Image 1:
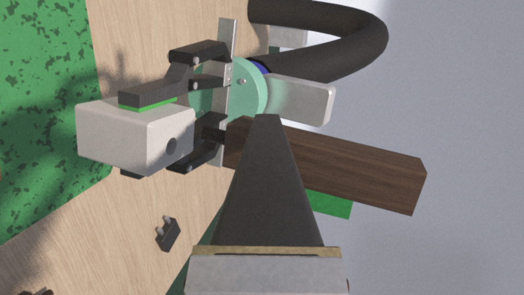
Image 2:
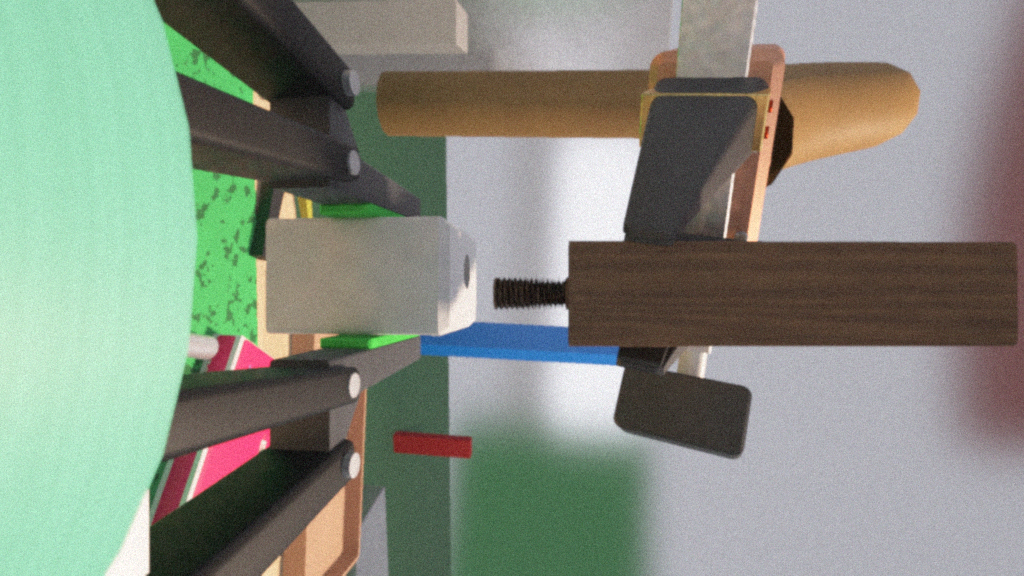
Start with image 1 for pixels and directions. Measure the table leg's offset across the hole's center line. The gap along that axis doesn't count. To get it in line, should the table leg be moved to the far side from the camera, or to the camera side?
To the camera side, 11.5 mm.
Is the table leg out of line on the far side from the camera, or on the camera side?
On the far side from the camera, 11.5 mm.
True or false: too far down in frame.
False
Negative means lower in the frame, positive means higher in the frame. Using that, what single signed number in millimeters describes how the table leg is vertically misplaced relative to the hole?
+11.2 mm
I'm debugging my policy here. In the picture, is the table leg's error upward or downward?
Upward
